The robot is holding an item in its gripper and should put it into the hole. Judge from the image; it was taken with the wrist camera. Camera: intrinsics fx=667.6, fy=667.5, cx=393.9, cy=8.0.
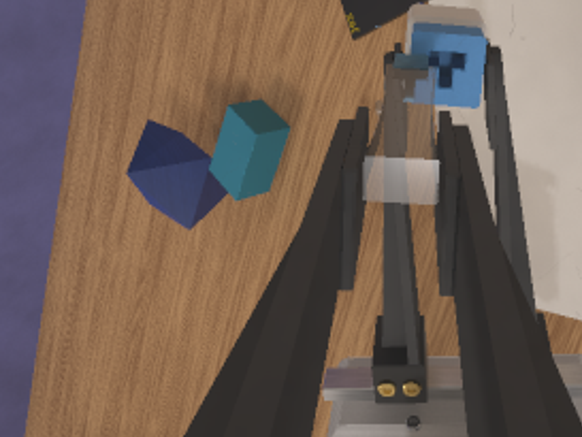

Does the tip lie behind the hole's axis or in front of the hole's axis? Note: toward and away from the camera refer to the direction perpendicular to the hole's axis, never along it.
In front
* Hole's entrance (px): (446, 70)
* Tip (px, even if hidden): (411, 68)
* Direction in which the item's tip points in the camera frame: [0.05, -0.18, 0.98]
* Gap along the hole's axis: 0 mm
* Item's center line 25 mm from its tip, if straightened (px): (410, 98)
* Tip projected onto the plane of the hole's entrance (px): (411, 68)
